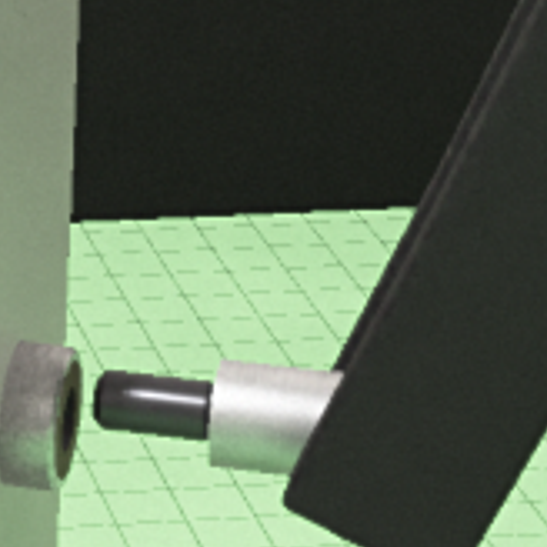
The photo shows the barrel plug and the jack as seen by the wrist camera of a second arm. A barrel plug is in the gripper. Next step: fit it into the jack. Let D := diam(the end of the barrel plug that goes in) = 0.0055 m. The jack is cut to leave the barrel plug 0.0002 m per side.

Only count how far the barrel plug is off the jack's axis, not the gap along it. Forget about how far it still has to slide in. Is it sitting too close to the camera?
No

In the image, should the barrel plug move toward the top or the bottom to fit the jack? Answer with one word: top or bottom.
bottom

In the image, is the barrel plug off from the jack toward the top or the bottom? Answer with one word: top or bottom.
top
